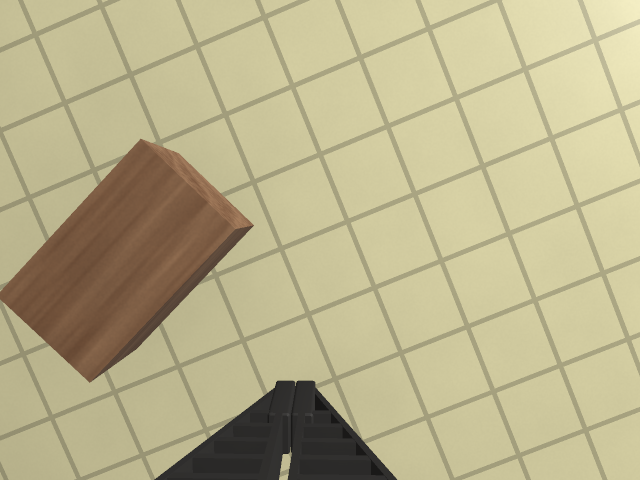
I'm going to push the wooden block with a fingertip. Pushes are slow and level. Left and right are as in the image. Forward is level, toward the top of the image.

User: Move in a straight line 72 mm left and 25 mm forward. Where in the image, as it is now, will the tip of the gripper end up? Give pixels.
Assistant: [64, 318]

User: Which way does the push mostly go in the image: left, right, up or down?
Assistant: left

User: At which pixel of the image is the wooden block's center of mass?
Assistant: [138, 256]

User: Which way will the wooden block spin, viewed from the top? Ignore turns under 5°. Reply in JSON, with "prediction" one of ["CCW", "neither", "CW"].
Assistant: {"prediction": "CW"}
